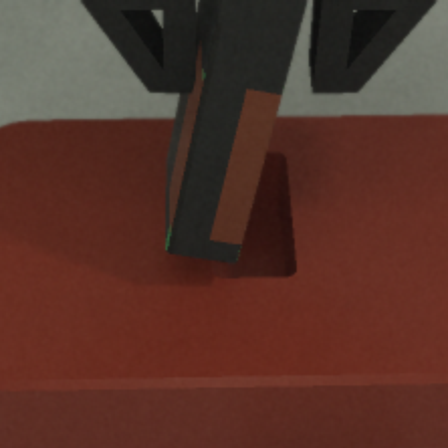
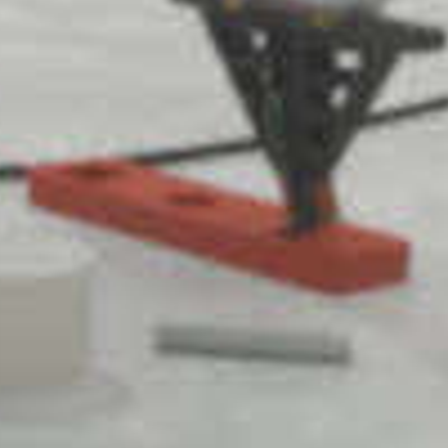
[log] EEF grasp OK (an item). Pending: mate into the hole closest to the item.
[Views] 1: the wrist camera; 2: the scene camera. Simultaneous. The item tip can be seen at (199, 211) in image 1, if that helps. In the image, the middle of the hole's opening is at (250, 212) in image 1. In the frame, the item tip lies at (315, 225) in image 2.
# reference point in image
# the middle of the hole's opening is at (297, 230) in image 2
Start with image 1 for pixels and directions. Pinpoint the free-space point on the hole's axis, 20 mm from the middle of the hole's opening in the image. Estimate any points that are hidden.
(260, 36)
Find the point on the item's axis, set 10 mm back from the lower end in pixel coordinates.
(221, 117)
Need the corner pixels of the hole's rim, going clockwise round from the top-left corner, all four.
(207, 153), (285, 151), (297, 277), (212, 278)
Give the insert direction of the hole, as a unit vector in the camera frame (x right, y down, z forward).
[0.00, 0.53, 0.85]
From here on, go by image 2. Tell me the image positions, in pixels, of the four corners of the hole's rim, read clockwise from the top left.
(266, 231), (307, 223), (328, 229), (286, 237)
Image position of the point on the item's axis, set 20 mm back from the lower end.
(300, 158)
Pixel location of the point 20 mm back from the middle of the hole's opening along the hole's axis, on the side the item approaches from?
(301, 161)
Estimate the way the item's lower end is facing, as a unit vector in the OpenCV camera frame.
[0.21, 0.96, 0.18]
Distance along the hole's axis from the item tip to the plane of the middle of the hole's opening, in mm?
2.2 mm
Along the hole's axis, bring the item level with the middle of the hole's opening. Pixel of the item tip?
(315, 233)
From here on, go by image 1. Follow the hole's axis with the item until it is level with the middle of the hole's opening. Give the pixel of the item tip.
(199, 227)
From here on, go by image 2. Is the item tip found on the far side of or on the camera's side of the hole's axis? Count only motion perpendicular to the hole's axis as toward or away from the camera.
camera's side
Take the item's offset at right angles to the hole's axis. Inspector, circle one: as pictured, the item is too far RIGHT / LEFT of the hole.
Right
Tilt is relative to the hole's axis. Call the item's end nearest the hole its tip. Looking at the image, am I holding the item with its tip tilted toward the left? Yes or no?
No
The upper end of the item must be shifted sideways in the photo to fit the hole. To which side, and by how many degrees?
Right, 16°
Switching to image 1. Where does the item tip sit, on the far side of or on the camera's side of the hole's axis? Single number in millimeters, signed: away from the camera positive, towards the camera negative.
-2.3
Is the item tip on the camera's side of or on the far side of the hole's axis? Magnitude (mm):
2.3 mm to the camera's side
